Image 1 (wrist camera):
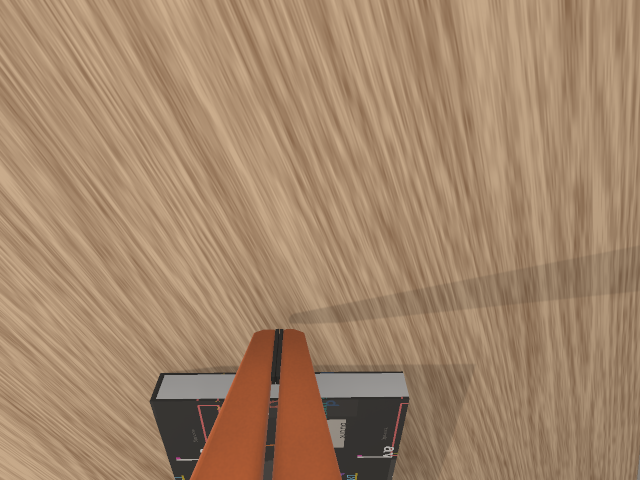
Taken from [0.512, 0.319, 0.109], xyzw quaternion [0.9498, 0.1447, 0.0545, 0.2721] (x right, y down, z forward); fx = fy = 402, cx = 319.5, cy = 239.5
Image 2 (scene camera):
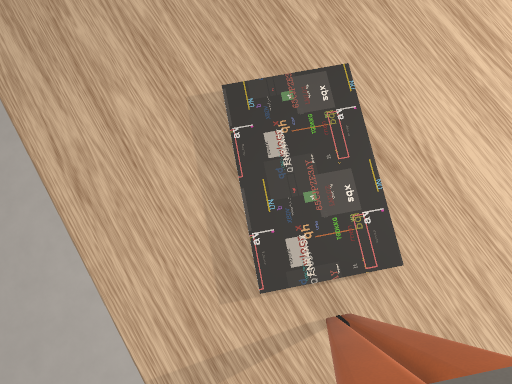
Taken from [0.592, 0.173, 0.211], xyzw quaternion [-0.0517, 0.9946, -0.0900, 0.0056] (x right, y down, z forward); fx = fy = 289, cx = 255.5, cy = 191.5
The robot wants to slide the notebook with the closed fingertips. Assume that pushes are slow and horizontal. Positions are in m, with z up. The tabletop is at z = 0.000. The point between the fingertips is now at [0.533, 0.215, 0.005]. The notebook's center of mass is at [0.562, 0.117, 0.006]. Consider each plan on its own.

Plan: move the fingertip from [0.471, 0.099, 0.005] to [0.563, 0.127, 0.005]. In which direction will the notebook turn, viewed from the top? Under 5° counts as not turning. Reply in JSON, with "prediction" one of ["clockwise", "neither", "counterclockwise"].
{"prediction": "clockwise"}

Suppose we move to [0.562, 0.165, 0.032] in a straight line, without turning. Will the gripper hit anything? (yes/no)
no

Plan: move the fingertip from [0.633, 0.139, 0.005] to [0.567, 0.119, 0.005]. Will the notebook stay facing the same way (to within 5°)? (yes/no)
yes

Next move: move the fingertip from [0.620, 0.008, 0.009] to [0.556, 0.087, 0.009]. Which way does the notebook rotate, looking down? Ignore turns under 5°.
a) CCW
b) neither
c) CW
c

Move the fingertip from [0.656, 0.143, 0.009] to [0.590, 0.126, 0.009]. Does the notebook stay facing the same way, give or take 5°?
Yes.

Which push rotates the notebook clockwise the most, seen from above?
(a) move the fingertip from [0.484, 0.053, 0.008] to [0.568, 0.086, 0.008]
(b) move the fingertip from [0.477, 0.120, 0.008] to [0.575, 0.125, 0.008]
(b)
